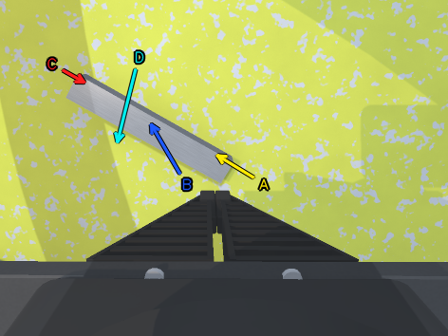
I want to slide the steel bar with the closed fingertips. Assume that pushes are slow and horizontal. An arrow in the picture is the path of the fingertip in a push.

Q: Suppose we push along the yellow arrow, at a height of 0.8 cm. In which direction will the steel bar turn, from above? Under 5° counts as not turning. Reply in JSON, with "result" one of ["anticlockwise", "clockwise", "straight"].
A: {"result": "straight"}
